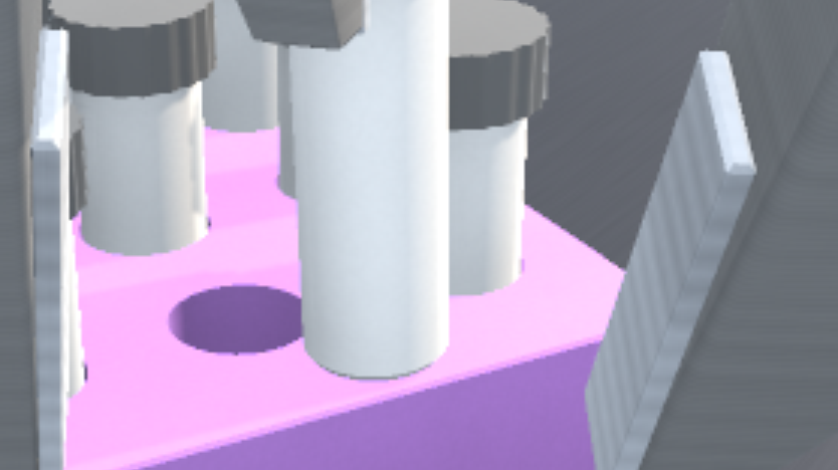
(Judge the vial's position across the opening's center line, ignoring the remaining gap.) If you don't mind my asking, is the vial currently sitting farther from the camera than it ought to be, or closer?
closer
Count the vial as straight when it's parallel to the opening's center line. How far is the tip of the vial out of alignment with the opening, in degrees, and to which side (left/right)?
2 degrees, right
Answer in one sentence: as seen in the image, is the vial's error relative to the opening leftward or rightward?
Its error is rightward.
